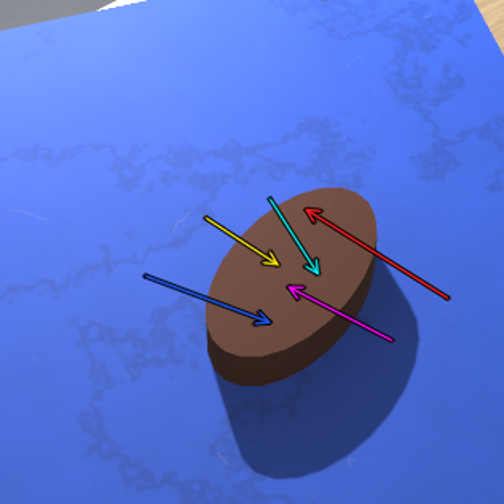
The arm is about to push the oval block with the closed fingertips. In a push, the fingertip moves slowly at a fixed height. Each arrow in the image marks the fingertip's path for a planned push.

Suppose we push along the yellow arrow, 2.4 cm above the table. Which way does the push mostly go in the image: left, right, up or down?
right

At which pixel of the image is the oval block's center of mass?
[292, 283]

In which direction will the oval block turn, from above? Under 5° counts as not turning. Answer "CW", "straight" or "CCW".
straight
